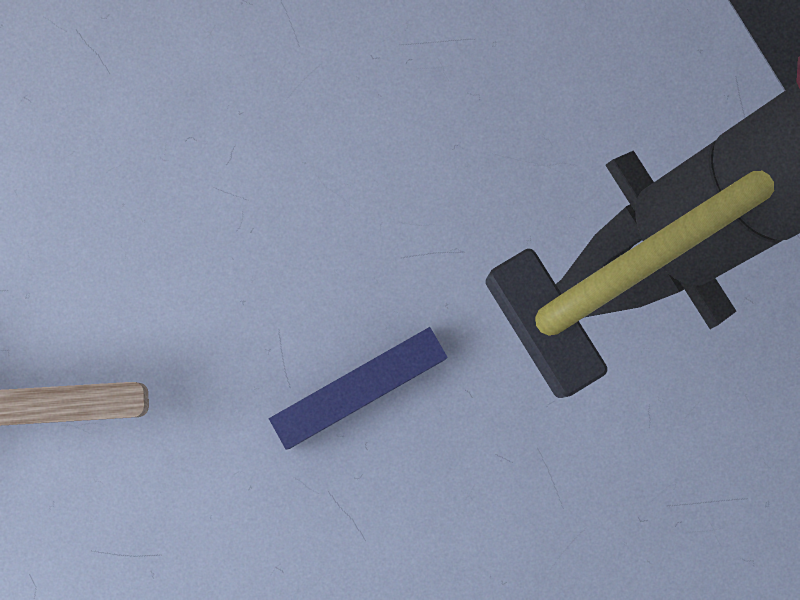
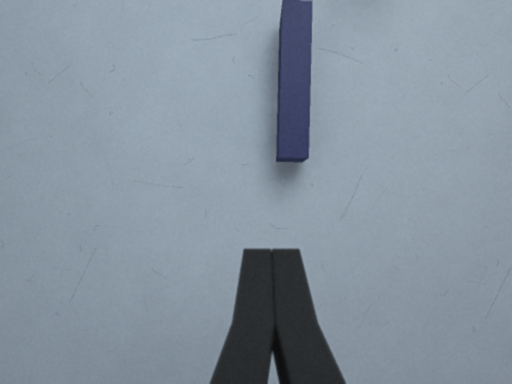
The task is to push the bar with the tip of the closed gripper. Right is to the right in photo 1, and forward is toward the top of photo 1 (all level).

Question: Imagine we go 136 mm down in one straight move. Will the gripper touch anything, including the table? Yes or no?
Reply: Yes
